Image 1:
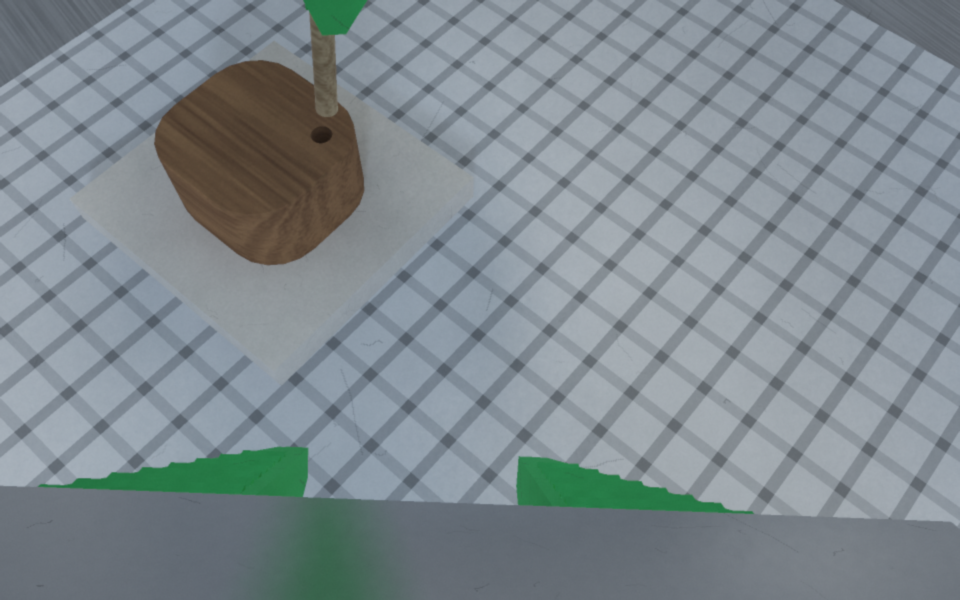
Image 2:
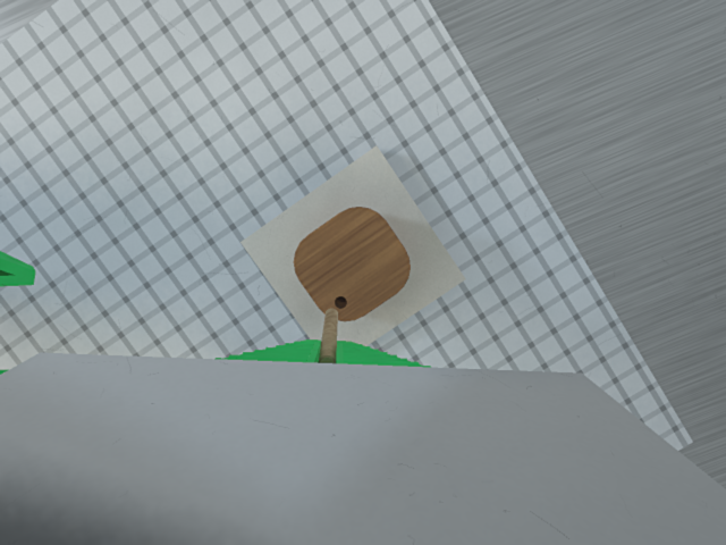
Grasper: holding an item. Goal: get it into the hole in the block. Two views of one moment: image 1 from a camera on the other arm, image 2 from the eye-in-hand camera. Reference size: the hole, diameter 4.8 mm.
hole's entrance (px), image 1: (321, 134)
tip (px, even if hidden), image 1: (326, 110)
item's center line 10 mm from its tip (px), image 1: (324, 73)
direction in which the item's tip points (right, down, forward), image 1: [-0.12, 0.53, 0.84]
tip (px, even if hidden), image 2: (331, 314)
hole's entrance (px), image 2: (340, 302)
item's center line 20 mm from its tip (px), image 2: (329, 336)
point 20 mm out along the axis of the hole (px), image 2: (336, 313)
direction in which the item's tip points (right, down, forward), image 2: [-0.05, -0.23, 0.97]
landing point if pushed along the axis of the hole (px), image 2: (333, 308)
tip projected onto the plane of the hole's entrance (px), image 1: (333, 141)

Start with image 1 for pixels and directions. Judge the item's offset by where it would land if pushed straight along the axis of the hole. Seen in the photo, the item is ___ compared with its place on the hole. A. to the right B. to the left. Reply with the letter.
A

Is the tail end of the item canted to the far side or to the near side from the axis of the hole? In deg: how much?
3° to the far side

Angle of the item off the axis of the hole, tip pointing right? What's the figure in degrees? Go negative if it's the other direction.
-7

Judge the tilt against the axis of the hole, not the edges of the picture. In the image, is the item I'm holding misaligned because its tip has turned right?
No

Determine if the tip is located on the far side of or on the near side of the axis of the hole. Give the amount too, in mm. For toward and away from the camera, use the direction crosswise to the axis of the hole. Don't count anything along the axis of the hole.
2.5 mm to the near side

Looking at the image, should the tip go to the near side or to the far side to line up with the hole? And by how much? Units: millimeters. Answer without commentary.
2.5 mm to the far side

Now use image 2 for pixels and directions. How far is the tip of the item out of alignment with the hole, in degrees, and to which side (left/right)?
3 degrees, left

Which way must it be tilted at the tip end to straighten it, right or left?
right
